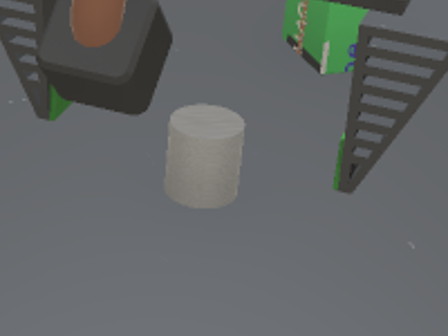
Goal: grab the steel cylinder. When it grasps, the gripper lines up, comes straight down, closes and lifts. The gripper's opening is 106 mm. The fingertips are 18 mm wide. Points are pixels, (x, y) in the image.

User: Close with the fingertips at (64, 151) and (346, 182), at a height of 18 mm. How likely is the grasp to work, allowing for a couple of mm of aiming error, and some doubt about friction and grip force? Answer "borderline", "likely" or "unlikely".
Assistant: borderline
